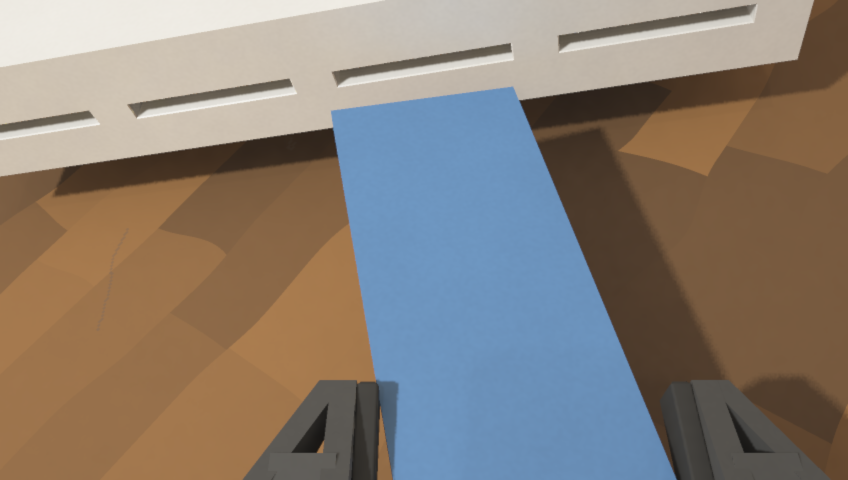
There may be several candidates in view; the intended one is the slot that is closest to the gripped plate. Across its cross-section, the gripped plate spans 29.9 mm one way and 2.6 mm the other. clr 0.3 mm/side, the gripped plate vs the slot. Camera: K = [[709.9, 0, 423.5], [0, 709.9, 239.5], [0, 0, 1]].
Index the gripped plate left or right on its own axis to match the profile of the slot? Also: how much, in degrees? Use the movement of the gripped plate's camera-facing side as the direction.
11° left
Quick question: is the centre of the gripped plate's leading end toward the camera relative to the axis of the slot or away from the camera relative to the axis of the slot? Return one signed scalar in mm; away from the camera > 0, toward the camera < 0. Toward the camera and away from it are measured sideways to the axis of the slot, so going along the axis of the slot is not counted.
0
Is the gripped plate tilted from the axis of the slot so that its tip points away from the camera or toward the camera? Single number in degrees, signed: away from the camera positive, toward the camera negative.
2
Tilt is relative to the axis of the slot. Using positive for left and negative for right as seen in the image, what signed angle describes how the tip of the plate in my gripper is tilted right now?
11°
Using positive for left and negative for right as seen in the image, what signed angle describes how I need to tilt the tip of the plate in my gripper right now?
-11°
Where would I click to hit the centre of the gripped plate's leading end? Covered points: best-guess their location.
[423, 103]
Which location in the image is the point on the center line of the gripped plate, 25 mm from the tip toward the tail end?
[456, 220]
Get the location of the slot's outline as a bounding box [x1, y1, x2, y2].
[332, 43, 512, 86]
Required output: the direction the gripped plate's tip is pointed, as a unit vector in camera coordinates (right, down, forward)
[-0.19, -0.77, 0.60]
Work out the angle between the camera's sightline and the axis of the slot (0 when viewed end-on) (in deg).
40
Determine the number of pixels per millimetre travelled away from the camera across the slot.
4.6
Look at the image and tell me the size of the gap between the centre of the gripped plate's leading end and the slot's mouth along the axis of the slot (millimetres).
9
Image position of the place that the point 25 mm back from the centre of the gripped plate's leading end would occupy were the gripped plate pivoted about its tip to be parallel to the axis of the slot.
[423, 225]
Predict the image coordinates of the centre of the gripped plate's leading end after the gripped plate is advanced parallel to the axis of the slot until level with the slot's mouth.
[423, 66]
